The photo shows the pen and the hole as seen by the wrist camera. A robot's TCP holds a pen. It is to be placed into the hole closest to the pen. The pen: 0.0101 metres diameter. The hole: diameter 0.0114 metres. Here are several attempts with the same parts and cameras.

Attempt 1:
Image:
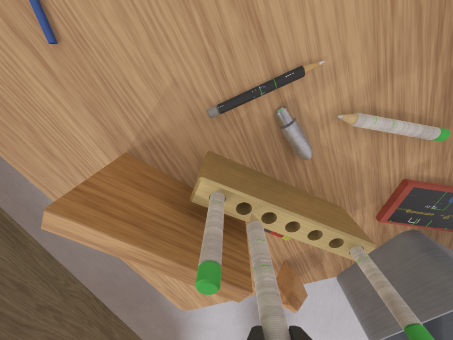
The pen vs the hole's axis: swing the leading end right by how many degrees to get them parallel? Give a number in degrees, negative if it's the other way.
1

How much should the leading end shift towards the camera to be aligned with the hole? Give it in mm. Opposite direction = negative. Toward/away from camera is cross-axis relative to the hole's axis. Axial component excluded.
2.5

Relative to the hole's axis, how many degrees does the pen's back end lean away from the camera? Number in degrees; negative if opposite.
1

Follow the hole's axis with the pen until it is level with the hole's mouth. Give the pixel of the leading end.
[252, 210]

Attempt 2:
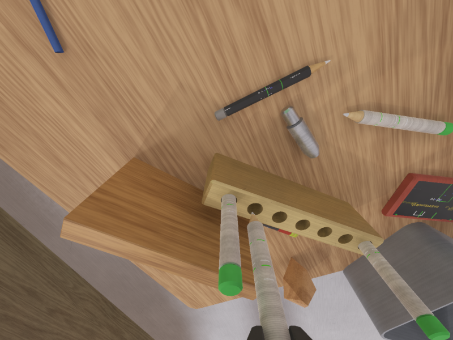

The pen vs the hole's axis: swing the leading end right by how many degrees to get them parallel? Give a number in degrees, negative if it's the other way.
0

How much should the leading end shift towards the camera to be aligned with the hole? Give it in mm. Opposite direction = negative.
-0.8

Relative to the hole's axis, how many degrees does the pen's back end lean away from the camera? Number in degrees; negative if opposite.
0

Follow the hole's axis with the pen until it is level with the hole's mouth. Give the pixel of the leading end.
[251, 208]
